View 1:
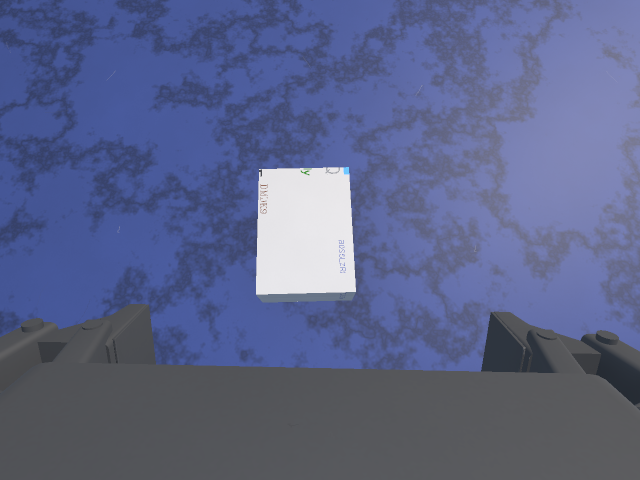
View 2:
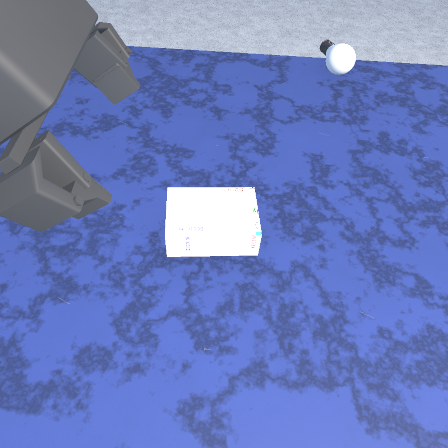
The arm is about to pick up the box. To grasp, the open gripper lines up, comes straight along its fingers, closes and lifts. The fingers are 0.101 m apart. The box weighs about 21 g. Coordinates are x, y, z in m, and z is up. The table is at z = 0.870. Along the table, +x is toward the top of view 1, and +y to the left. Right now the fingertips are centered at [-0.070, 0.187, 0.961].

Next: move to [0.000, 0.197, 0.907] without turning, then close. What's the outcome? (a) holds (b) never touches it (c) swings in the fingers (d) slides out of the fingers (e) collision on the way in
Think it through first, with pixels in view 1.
Open fingertips: [198, 201] and [402, 205]
Their height above the table: 0.037 m
Way in: clear.
Between the pads: nothing. They close 0.006 m short of it.
Answer: b
